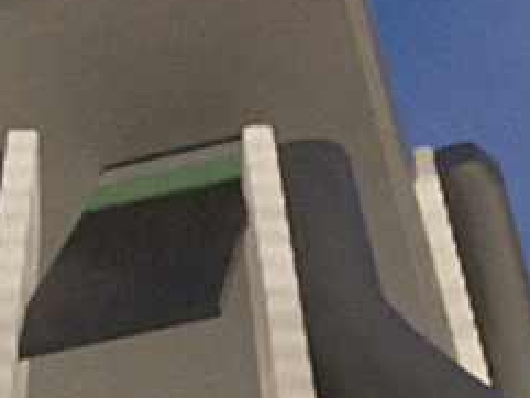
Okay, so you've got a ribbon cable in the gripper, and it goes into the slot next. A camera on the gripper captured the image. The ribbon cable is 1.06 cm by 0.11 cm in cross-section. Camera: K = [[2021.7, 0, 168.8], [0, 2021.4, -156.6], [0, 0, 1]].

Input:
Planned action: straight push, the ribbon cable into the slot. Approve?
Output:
Yes. It's lined up and straight, so slide it straight in.

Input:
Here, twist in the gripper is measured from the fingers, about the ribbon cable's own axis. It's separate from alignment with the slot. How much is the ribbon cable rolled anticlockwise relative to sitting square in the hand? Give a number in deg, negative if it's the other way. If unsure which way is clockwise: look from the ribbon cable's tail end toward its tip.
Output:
+14
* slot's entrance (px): [189, 162]
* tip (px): [188, 161]
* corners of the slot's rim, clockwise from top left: [102, 169], [270, 130], [277, 156], [109, 194]
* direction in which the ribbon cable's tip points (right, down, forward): [0.11, -0.07, 0.99]

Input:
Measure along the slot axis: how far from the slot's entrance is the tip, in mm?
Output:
Unclear when looking along the axis: roughly 0 to 5 mm. A look from the side would help.
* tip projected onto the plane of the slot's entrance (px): [188, 159]
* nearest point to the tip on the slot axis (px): [188, 164]
